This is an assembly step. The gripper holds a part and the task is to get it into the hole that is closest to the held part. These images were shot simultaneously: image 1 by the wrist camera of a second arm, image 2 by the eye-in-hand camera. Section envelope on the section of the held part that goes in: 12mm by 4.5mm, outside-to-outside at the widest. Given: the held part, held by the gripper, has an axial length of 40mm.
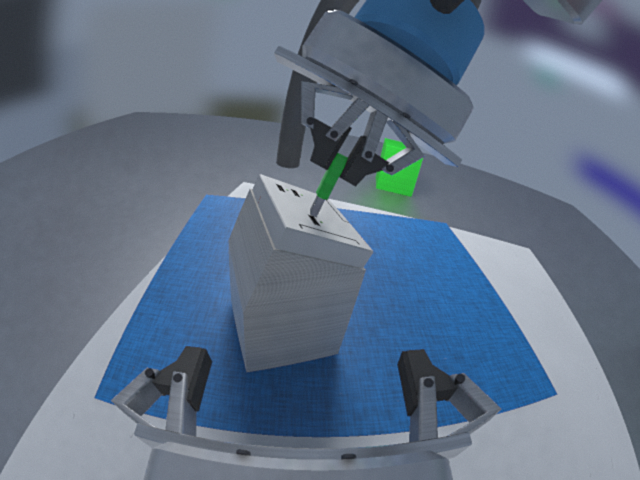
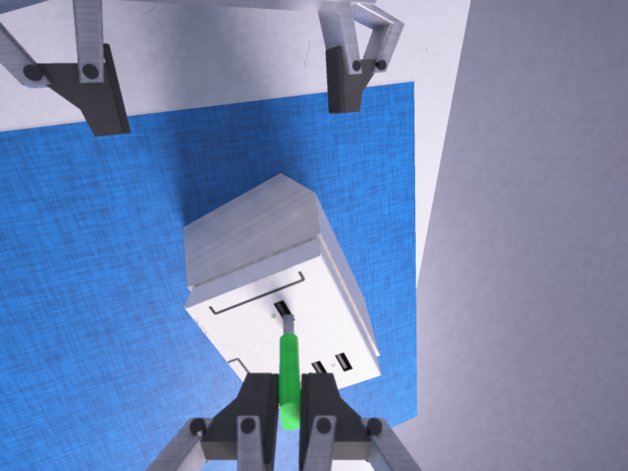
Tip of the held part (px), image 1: (313, 213)
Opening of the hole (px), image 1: (314, 220)
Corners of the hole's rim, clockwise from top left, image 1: (307, 214), (313, 216), (321, 226), (314, 224)
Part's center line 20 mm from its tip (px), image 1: (327, 184)
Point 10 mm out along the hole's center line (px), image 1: (321, 206)
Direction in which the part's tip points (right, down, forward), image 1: [-0.43, 0.86, 0.28]
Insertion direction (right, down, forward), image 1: [-0.46, 0.81, 0.37]
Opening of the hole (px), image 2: (284, 312)
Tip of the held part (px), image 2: (288, 324)
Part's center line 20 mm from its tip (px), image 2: (289, 364)
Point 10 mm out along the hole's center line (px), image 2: (283, 328)
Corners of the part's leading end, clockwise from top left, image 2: (283, 314), (293, 313), (294, 333), (284, 333)
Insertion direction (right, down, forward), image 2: [-0.04, -0.45, 0.89]
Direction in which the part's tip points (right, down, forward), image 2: [-0.07, -0.54, 0.84]
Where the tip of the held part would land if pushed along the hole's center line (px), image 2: (289, 321)
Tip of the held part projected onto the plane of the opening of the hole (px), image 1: (311, 216)
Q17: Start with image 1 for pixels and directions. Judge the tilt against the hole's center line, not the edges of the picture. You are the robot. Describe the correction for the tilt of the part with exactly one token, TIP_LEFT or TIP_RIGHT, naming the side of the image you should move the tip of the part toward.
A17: TIP_LEFT
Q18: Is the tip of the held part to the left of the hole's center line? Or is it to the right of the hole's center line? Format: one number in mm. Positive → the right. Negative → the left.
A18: -2
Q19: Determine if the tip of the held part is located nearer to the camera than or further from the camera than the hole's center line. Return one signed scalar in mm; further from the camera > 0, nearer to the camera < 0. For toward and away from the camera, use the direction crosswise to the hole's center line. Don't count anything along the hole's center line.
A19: 5
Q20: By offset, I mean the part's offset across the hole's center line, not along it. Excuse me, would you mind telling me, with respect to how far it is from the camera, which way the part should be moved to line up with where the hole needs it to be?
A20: Nearer the camera
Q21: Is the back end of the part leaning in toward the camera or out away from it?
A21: away
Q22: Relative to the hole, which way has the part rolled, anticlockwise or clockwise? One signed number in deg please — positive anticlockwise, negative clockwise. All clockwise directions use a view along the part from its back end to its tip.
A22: -23
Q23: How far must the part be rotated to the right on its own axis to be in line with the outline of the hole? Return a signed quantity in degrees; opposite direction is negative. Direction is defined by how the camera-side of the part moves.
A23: 23
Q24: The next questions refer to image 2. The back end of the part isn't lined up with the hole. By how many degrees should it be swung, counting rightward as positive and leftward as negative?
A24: -2°
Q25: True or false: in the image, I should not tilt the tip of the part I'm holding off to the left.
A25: True
